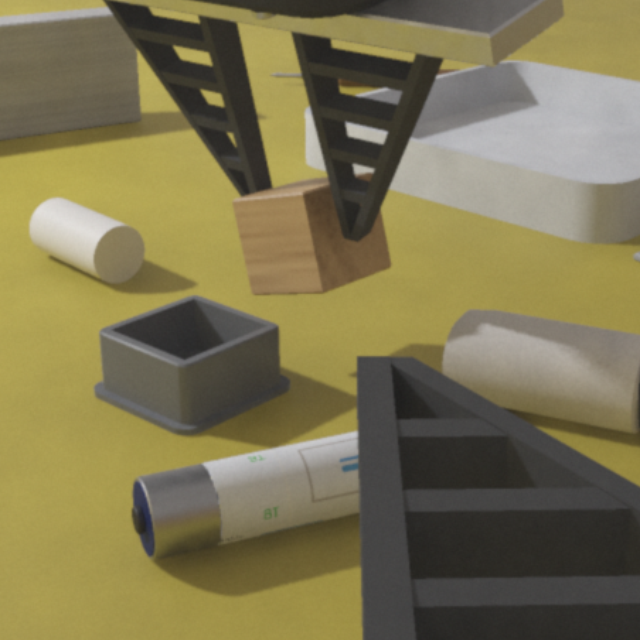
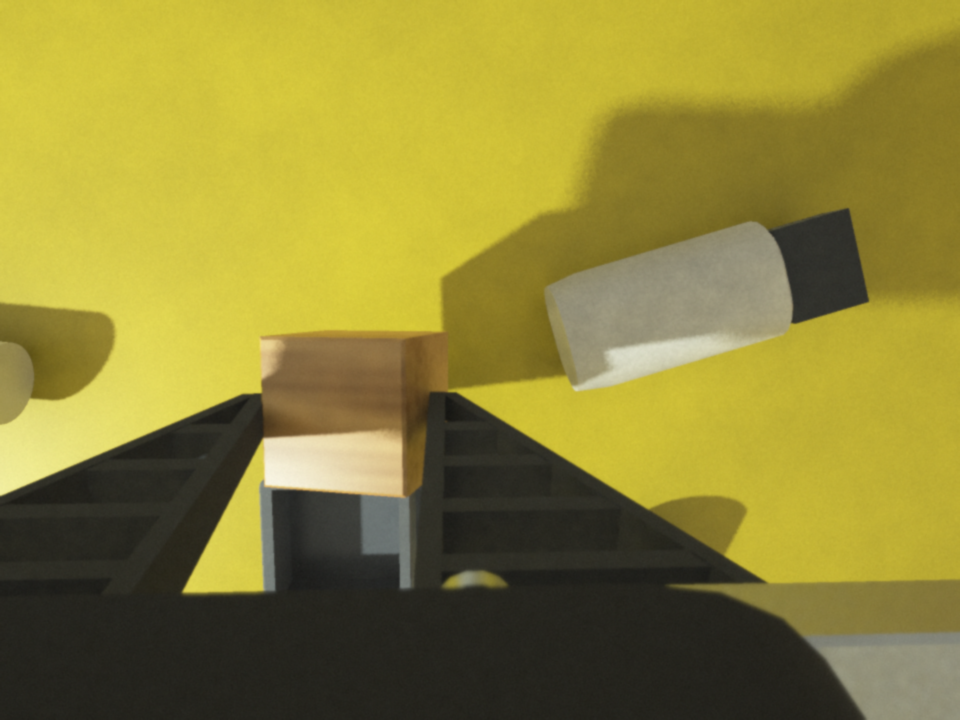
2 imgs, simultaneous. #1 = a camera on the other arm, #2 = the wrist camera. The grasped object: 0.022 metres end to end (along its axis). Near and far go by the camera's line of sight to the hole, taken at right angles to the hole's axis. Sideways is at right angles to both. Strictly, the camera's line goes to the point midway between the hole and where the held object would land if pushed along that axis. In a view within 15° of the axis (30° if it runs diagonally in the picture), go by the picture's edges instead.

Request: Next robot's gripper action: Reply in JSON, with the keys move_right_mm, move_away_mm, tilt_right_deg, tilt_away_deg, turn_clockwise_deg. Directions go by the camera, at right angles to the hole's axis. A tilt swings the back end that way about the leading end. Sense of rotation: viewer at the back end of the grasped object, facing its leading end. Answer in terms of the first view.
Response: {"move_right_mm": -28.9, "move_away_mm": -13.1, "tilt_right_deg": 10, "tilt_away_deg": -12, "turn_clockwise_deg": 0}
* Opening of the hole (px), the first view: [189, 327]
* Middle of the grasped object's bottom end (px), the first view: [322, 281]
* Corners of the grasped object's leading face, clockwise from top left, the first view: [255, 295], [321, 271], [389, 268], [323, 293]
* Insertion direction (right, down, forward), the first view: [-0.01, 0.93, 0.37]
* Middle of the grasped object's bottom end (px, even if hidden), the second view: [387, 394]
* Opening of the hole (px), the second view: [336, 549]
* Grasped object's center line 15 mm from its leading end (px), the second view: [351, 408]
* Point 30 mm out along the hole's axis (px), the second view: [298, 637]
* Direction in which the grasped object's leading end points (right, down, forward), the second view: [0.23, -0.09, 0.97]
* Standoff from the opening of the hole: 0.44 cm
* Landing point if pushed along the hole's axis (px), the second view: [390, 390]
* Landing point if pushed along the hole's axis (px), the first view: [322, 300]
